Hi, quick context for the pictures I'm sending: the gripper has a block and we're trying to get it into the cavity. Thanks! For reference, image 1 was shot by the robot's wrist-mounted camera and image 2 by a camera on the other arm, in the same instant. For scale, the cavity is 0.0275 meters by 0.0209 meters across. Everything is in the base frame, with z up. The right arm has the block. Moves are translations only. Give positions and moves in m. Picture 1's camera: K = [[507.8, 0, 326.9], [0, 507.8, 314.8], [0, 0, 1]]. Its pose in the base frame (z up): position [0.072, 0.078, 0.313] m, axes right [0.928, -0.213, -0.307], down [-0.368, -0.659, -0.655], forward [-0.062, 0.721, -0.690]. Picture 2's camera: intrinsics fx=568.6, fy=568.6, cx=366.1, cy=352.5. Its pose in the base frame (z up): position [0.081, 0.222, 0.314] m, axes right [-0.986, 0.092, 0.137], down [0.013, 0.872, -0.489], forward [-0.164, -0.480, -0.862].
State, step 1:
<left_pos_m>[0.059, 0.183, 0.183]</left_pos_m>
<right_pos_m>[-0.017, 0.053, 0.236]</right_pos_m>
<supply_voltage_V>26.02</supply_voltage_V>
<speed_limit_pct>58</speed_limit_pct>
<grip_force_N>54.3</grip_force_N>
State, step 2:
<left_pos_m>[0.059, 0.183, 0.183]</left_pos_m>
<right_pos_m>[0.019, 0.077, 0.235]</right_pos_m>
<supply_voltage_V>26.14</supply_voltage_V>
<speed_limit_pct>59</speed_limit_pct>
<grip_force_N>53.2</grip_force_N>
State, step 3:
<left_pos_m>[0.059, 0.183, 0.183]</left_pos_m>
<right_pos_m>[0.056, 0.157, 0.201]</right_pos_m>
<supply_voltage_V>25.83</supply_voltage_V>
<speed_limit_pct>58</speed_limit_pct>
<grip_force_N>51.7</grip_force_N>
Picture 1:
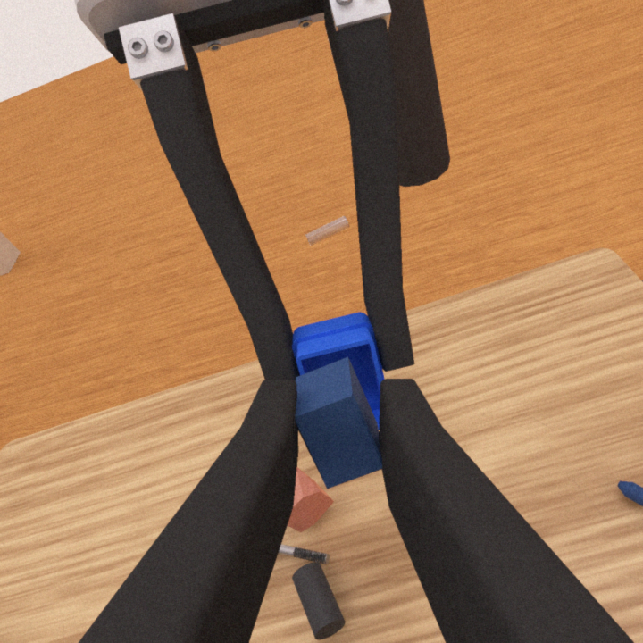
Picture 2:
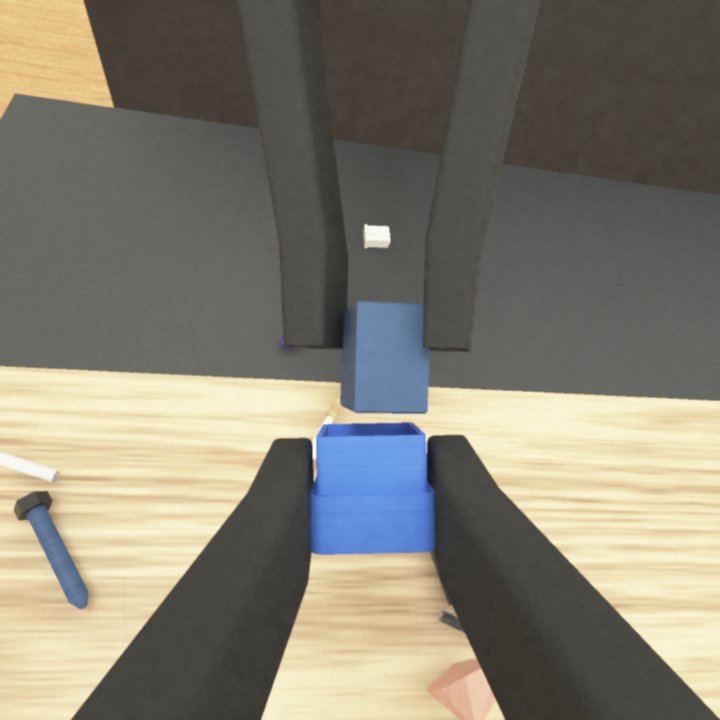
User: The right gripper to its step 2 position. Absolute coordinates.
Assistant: [0.019, 0.077, 0.235]
